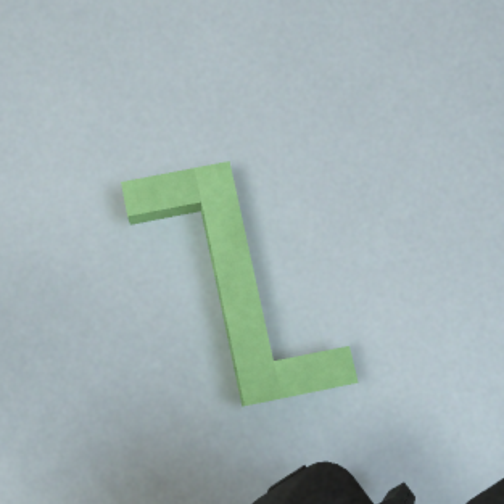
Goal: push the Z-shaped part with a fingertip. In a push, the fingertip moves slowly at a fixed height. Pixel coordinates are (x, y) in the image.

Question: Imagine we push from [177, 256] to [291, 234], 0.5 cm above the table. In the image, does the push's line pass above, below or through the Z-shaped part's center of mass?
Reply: Above it

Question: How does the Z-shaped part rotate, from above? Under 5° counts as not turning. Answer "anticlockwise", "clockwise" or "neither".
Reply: clockwise
